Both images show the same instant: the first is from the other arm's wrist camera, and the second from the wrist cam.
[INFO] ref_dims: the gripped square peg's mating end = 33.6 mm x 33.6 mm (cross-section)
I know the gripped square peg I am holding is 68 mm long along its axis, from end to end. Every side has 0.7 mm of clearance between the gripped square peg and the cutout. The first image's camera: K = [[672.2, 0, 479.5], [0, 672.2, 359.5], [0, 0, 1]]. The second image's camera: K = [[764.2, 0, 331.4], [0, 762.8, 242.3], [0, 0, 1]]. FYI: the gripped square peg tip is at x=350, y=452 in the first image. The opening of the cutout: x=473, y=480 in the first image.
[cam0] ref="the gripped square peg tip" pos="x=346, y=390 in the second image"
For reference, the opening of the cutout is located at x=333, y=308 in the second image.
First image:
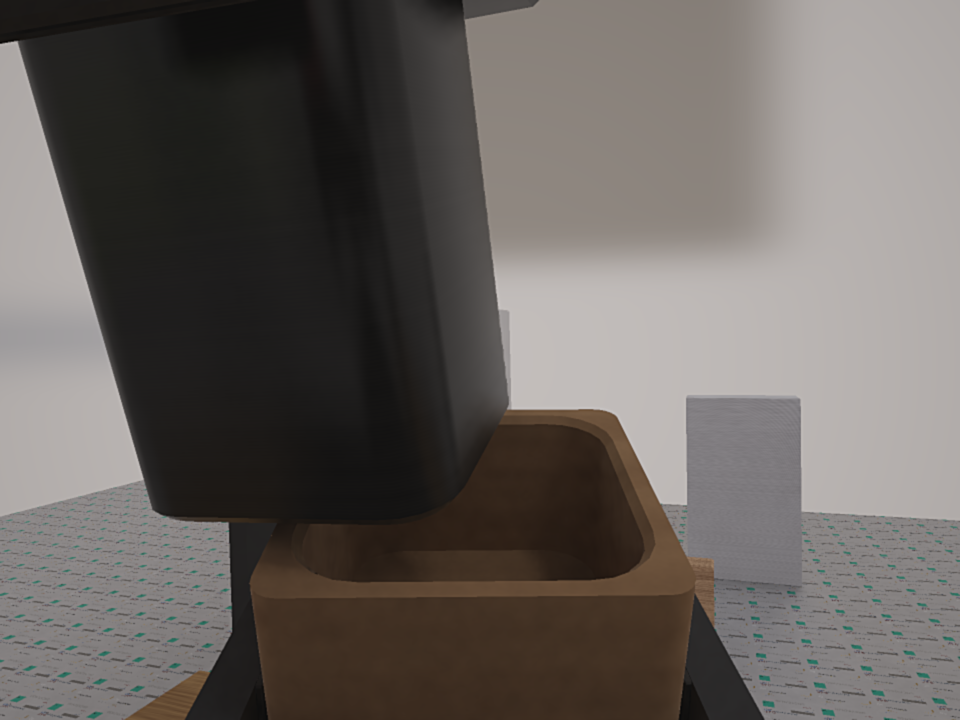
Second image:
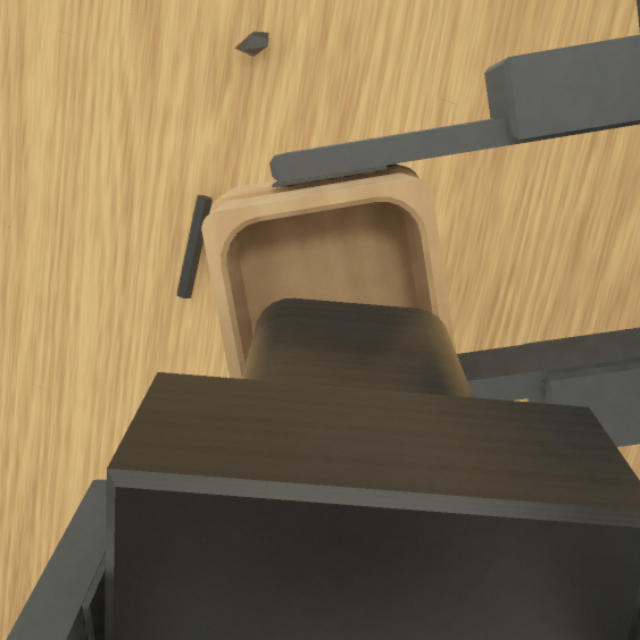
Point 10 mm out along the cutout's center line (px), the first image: x=472, y=401
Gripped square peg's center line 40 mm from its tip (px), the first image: x=279, y=83
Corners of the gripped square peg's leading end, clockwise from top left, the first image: x=143, y=520, x=295, y=407, x=508, y=400, x=438, y=526
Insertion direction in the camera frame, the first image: [0.00, 0.94, 0.33]
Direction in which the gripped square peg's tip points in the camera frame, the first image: [0.12, 0.95, 0.28]
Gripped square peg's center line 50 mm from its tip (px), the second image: x=354, y=585
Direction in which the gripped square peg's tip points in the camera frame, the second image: [0.00, -0.26, 0.97]
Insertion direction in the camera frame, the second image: [-0.03, -0.13, 0.99]
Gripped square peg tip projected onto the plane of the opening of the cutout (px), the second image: x=345, y=383
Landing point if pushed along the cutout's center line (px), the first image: x=352, y=480

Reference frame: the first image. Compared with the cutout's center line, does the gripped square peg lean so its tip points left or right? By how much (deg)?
Right, 7 degrees

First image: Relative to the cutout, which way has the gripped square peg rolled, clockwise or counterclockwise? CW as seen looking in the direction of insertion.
Clockwise

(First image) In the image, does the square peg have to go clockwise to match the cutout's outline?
No.

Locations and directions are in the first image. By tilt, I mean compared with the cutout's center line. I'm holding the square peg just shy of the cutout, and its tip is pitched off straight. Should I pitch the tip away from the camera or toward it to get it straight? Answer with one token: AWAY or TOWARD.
AWAY

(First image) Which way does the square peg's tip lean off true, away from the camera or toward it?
Toward

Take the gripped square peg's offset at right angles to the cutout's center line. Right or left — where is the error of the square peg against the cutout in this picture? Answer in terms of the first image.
Left

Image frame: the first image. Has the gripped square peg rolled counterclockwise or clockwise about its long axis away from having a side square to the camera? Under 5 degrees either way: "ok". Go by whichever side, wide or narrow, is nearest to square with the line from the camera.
Clockwise

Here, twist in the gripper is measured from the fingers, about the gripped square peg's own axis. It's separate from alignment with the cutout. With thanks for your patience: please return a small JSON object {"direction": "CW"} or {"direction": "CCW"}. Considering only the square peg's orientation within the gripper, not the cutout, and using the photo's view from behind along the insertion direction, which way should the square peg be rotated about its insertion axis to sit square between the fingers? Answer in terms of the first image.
{"direction": "CCW"}

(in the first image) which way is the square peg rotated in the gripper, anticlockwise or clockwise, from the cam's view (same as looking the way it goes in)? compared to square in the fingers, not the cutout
clockwise

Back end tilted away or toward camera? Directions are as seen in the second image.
away

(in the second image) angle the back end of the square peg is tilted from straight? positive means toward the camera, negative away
-7°

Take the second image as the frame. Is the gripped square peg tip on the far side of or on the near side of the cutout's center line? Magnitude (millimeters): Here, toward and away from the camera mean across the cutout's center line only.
Far side, 14.2 mm

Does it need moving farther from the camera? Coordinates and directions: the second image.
No.
